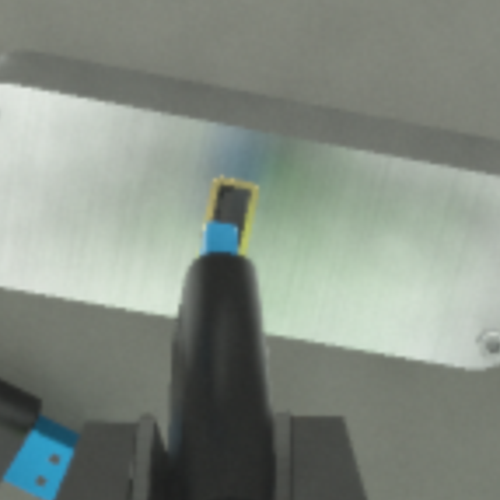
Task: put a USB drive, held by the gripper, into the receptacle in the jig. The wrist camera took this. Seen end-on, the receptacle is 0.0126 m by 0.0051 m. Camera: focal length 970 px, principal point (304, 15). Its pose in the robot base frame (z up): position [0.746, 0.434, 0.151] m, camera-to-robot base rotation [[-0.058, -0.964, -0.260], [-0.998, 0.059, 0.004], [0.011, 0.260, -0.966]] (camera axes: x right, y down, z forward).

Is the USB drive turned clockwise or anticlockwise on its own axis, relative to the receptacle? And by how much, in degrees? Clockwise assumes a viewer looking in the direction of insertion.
0 degrees
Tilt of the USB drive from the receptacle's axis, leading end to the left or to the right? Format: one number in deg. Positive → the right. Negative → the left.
-6
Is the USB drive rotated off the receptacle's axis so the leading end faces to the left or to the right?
left
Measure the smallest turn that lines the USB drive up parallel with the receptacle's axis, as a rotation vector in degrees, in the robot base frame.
[-5, 3, 0]
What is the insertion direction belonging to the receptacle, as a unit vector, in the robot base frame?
[0.00, 0.00, -1.00]
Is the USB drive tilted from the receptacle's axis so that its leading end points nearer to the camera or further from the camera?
nearer
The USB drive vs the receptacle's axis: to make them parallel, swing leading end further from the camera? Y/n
yes
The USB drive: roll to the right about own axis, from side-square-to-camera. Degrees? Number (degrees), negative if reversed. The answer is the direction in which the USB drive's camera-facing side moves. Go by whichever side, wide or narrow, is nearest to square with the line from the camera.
12
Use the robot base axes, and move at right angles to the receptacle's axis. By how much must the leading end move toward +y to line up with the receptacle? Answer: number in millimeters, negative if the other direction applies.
-1.5
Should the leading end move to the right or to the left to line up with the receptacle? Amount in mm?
1.3 mm right
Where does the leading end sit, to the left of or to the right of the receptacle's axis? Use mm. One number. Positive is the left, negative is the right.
1.3
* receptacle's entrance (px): (228, 223)
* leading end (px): (213, 259)
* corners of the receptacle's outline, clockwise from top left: (219, 183), (252, 189), (236, 263), (204, 257)
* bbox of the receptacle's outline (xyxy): [204, 183, 252, 263]
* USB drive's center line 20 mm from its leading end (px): (216, 346)
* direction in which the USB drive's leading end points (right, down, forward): [-0.10, -0.30, 0.95]
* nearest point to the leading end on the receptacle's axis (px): (223, 255)
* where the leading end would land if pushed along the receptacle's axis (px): (218, 227)
